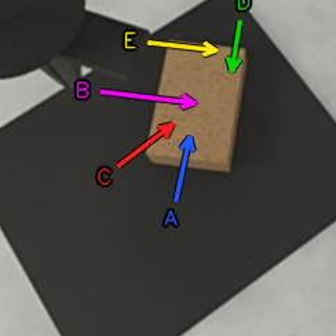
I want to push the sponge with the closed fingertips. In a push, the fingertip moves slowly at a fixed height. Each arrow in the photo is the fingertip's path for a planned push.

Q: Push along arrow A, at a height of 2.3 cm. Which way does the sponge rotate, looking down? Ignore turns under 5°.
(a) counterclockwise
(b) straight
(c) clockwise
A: b
